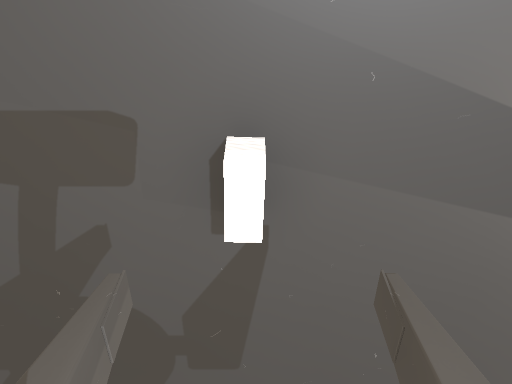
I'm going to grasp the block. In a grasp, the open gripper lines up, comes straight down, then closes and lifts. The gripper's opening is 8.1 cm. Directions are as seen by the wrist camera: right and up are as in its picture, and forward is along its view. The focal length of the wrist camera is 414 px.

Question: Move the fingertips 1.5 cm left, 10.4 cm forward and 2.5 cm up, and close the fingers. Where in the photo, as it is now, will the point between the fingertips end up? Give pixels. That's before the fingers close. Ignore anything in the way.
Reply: [229, 203]

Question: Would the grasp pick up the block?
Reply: Yes.

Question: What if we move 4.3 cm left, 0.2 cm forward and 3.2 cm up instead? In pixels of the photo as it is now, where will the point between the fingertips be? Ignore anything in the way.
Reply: [123, 188]

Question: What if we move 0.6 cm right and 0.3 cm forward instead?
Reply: [270, 285]

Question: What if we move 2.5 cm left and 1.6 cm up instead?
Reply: [176, 237]

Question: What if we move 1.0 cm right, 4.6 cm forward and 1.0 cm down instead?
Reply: [275, 285]
